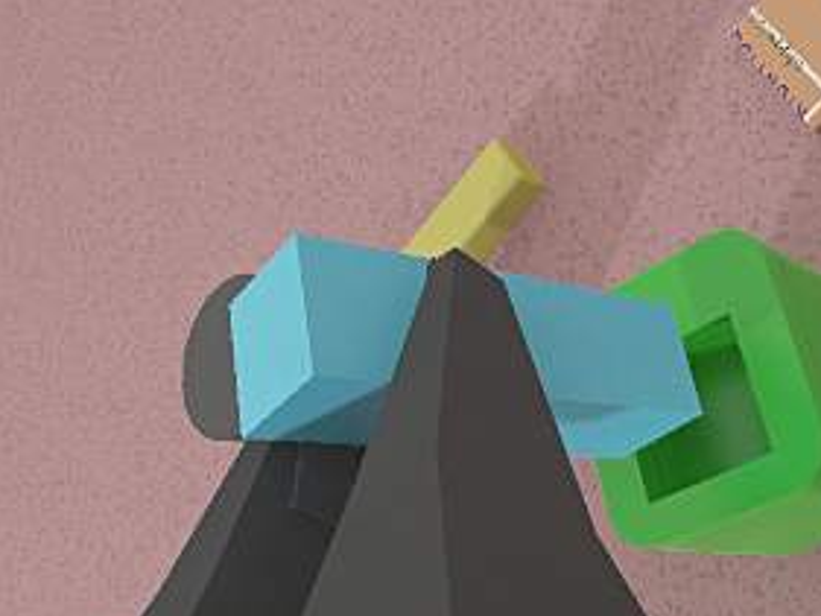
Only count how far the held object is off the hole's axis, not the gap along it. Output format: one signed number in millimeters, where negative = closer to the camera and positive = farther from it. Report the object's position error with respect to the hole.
1.1
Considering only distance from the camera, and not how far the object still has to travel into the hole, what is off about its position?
It is too far from the camera
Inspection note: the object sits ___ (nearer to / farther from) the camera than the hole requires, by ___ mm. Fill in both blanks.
Farther from, 1.1 mm
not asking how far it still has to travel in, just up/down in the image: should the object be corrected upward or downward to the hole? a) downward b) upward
a
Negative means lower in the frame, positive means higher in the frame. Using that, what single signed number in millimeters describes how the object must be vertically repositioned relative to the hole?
-2.1 mm
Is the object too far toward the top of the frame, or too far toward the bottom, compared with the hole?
Too far toward the top
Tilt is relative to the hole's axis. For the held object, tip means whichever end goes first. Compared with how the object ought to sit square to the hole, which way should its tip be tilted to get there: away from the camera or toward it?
Away from the camera
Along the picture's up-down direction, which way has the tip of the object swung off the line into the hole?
Upward
